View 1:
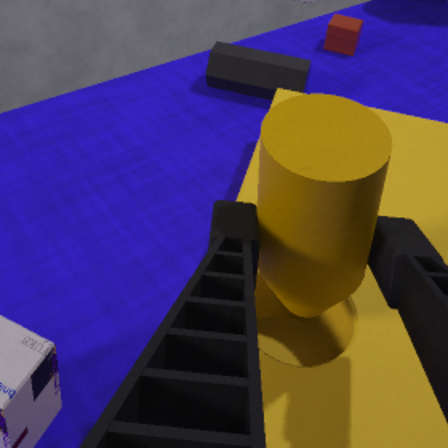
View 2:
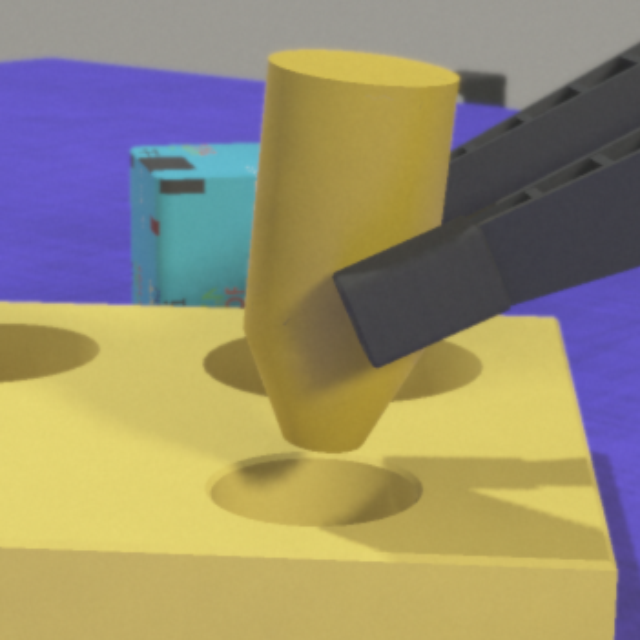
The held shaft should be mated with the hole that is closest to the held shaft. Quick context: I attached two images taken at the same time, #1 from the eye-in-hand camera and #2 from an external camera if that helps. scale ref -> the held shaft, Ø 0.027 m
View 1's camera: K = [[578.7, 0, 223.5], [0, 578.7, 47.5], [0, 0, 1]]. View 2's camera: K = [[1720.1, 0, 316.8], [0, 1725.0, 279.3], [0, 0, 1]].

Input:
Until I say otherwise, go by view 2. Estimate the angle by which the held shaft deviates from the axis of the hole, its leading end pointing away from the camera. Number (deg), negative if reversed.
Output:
3
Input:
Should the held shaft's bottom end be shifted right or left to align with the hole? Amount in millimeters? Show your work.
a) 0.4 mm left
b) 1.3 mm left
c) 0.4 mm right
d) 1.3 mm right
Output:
Leading end at [323, 437], hole at [313, 486]
Gap along the axis ≈ 7.4 mm
Pushed straight in, it lands at [322, 484]
Its miss has a component of 8.6 px right
Scale that way ≈ 6.68 px/mm
Offset = 8.6 / 6.68 = 1.3 mm
So: b
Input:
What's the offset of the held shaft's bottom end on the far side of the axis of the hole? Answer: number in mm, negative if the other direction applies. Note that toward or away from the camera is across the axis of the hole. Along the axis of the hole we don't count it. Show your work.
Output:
View 2: leading end at [323, 437], hole at [313, 486]
View 1: leading end at [304, 295], hole at [297, 308]
Let g be the gap along the axis, d the offset away from view 2's camera, and s the offset to the right in view 2
s ≈ 1.3 mm
In view 2 it looks 7.3 mm out along the axis: 0.94 g + 0.34 d = 7.3
In view 1 it looks 1.2 mm across the axis (right is positive): 1.0 d + 0.09 s = 1.2
Solving: g = 7.4 mm, d = 1.1 mm
So: 1.1
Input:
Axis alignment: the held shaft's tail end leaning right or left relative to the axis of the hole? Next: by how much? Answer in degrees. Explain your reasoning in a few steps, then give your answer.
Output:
Leading end at [323, 437]
50 mm back along its center line: [359, 106]
If it were straight, that would be at [326, 101]
The difference has a component of 32.8 px right
At about 7.05 px/mm, that's 32.8 / 7.05 = 4.7 mm
Its tail end leans asin(4.7 / 50) = 5° that way, so its leading end points left
So: right, 5°
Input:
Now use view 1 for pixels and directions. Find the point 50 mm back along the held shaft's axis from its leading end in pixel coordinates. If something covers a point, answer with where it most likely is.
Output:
[323, 153]
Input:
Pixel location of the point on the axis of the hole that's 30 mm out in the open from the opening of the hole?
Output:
[313, 227]
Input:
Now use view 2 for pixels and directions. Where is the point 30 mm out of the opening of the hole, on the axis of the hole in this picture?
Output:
[315, 290]
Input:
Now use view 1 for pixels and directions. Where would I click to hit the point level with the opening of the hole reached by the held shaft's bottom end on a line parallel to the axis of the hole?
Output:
[300, 313]
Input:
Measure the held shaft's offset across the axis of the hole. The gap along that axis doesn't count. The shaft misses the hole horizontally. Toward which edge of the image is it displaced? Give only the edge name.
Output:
right
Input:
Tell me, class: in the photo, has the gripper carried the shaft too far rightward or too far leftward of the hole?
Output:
It has carried it too far rightward.
